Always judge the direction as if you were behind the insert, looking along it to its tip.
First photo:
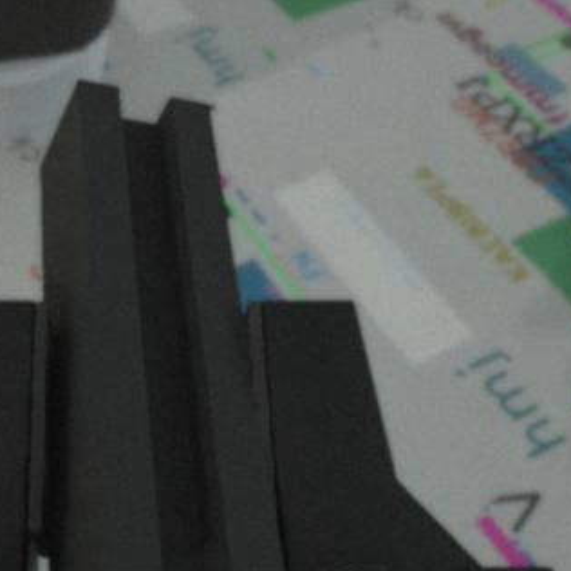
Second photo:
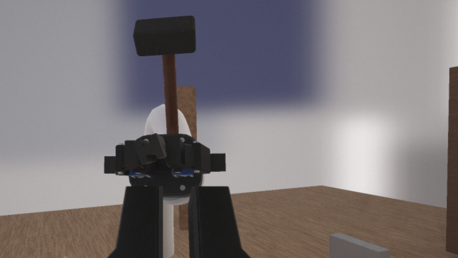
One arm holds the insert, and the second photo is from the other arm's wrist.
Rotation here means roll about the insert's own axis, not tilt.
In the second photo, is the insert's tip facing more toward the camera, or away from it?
Toward
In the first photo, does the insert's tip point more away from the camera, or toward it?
Away
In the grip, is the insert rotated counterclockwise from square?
No
